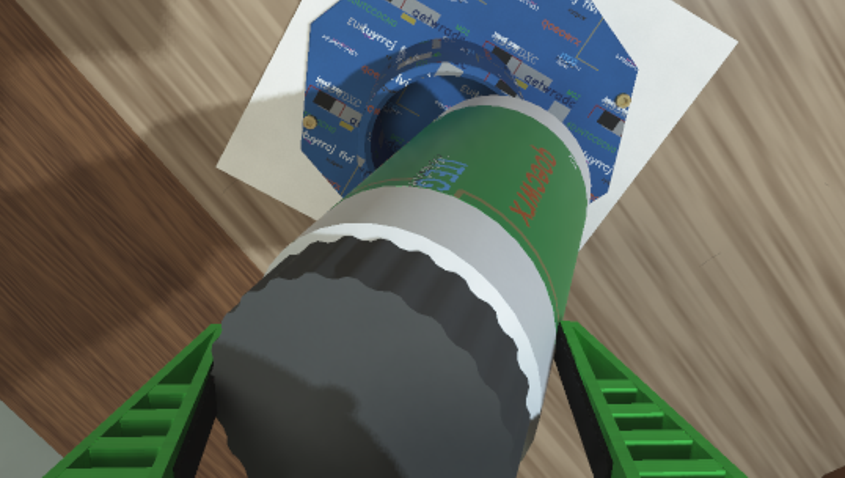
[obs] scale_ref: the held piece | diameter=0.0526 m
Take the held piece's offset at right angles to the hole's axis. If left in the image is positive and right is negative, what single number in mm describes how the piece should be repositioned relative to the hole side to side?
+17.0 mm
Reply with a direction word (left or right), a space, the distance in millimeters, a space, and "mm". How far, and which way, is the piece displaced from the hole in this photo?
right 17.0 mm
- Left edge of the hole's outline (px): [370, 157]
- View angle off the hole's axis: 22 deg
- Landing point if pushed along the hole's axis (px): [491, 132]
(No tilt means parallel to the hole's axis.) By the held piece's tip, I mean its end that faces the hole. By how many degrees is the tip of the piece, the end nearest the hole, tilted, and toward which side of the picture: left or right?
17° to the right
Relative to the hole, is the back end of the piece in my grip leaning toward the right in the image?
No
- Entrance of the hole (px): [445, 150]
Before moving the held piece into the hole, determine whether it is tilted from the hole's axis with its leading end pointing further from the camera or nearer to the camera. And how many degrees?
Further, 5 deg
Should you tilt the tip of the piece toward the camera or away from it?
toward
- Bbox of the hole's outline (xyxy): [370, 77, 522, 218]
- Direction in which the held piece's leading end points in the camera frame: [0.34, -0.24, 0.91]
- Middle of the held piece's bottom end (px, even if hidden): [500, 179]
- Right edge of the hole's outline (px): [522, 143]
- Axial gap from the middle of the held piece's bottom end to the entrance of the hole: 40.2 mm
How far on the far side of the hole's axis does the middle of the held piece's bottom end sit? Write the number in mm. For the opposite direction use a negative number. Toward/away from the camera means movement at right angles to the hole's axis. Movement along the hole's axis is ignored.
-5.4
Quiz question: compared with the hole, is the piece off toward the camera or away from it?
Toward it
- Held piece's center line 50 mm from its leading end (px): [452, 257]
